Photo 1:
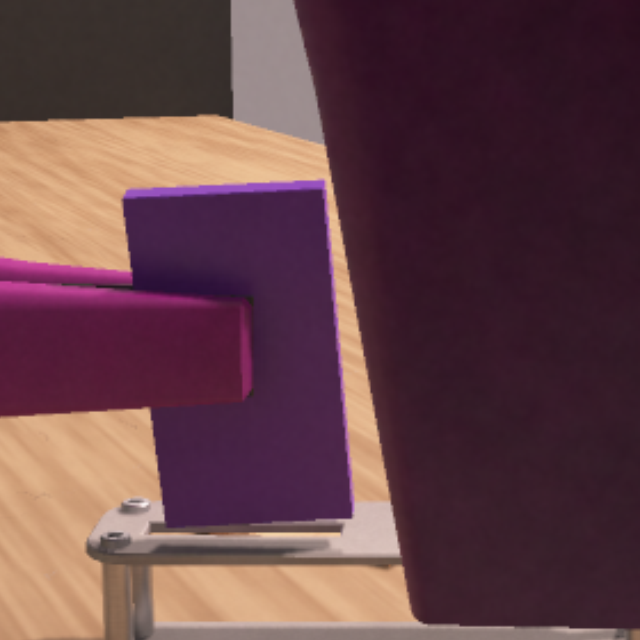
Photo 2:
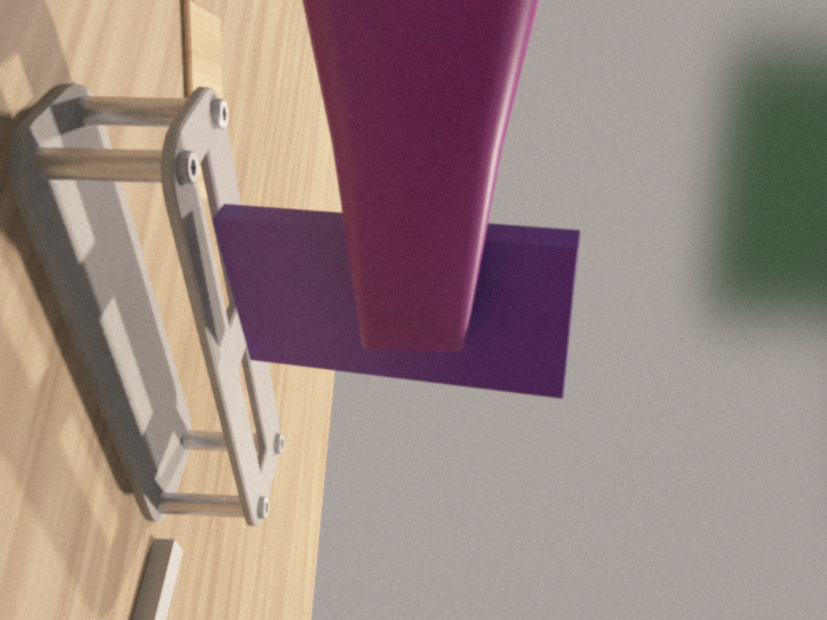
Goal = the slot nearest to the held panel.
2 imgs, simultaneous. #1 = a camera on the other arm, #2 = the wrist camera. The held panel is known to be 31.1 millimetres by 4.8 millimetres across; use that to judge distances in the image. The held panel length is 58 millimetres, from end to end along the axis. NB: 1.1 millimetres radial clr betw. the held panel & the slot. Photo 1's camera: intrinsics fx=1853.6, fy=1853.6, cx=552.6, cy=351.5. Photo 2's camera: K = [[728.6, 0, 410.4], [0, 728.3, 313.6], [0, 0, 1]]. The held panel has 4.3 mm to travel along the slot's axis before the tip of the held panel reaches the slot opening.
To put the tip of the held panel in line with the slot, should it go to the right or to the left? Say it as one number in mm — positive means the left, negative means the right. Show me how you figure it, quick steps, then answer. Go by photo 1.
Tip at (261, 517), slot at (243, 528)
Gap along the axis ≈ 4.3 mm
Pushed straight in, it lands at (261, 541)
Its miss has a component of 17.5 px to the right
Scale that way ≈ 5.95 px/mm
Offset = 17.5 / 5.95 = 2.9 mm
=> 2.9

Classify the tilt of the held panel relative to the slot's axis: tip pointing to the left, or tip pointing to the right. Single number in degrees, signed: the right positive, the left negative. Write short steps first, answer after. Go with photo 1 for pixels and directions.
Tip at (261, 517)
50 mm back along its center line: (229, 235)
If it were straight, that would be at (255, 222)
The difference has a component of 26.2 px to the left
At about 6.35 px/mm, that's 26.2 / 6.35 = 4.1 mm
Its back end leans asin(4.1 / 50) = 5° that way, so its tip points to the right
=> 5

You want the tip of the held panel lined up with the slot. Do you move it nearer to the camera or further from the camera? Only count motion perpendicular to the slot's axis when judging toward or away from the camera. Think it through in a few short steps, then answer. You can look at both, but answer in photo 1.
Photo 1: tip at (261, 517), slot at (243, 528)
Photo 2: tip at (237, 286), slot at (219, 244)
Let g be the gap along the axis, d the offset away from photo 1's camera, and s the offset to the right in photo 1
s ≈ 2.9 mm
In photo 1 it looks 1.7 mm out along the axis: 0.95 g + 0.31 d = 1.7
In photo 2 it looks 7.3 mm across the axis (down is positive): -0.67 d + 0.74 s = 7.3
Solving: g = 4.3 mm, d = -7.7 mm
=> Further

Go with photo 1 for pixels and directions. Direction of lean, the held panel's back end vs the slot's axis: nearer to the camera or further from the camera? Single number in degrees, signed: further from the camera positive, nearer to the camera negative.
-10
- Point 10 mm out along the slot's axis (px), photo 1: (242, 472)
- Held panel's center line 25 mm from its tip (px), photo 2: (373, 300)
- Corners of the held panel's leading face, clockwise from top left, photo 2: (223, 203), (259, 343), (249, 360), (210, 218)
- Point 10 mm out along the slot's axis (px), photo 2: (274, 246)
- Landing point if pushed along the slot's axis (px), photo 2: (213, 286)

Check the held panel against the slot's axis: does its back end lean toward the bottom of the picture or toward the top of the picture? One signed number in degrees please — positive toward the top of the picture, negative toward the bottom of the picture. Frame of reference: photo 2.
-3

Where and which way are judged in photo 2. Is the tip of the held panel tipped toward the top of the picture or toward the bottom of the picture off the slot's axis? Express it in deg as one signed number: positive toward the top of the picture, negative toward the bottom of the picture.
3

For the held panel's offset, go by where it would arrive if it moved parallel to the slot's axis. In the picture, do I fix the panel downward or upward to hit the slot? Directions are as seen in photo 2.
Fix it upward in the picture.

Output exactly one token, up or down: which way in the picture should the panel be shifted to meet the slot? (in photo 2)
up

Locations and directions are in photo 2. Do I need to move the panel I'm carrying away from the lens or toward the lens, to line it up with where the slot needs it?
I need to move it away from the lens.

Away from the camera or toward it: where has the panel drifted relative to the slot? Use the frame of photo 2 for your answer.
Toward it
